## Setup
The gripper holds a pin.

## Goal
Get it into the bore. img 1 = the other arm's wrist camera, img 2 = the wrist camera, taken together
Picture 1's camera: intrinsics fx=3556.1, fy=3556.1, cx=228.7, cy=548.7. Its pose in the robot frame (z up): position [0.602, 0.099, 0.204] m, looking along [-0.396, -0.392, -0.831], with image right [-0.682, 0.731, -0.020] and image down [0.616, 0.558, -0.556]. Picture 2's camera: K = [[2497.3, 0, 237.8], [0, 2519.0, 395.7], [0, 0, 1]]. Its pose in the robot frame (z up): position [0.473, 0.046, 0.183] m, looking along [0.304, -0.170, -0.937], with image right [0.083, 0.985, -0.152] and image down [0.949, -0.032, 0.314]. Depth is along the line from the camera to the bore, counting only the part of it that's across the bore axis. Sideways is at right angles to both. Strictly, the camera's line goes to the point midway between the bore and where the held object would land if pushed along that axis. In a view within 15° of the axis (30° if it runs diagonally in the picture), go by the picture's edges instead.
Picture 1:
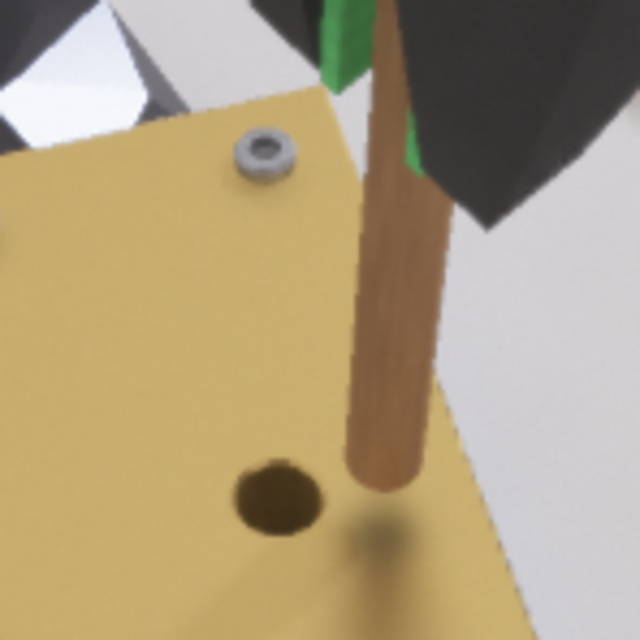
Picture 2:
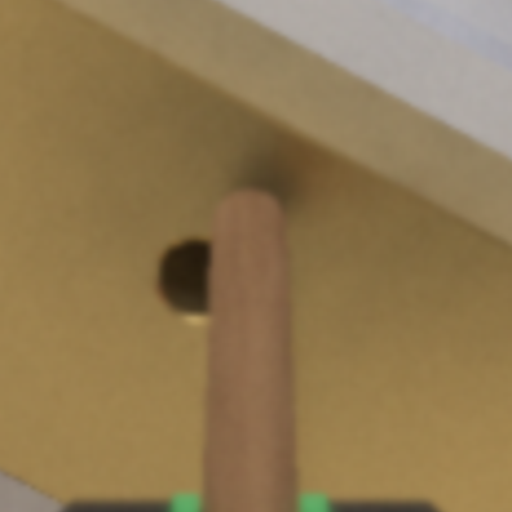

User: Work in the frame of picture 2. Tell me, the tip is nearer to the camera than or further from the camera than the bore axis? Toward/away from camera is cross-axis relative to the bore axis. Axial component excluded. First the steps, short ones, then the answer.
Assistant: Picture 2: tip at (249, 225), bore at (196, 279)
Picture 1: tip at (383, 456), bore at (278, 497)
Let g be the gap along the axis, d the offset away from picture 2's camera, and s the offset to the right in picture 2
s ≈ 1.1 mm
In picture 2 it looks -4.5 mm out along the axis: 0.32 g + 0.95 d - 0.01 s = -4.5
In picture 1 it looks 2.3 mm out along the axis: 0.57 g - 0.17 d - 0.81 s = 2.3
Solving: g = 3.8 mm, d = -6.0 mm
So: nearer
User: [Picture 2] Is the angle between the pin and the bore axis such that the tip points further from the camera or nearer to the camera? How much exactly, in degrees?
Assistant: nearer, 1 deg
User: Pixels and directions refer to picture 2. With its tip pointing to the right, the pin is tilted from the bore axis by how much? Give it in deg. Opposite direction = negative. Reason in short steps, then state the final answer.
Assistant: Tip at (249, 225)
30 mm back along its center line: (250, 434)
If it were straight, that would be at (162, 374)
The difference has a component of 106.3 px to the right
At about 19.62 px/mm, that's 106.3 / 19.62 = 5.4 mm
Its back end leans asin(5.4 / 30) = 10° that way, so its tip points to the left
So: -10
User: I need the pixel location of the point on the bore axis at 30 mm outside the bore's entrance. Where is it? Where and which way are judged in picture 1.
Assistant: (273, 172)
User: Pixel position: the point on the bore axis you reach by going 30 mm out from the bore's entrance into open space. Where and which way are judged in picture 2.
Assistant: (102, 433)
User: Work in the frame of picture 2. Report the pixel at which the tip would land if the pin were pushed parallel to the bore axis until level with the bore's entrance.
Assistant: (258, 210)
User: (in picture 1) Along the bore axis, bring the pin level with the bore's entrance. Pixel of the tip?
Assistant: (382, 493)
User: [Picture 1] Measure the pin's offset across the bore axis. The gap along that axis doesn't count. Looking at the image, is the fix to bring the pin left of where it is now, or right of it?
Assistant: The fix is to bring it left.
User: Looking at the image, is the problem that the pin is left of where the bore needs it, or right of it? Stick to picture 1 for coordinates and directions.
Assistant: It's right of it.
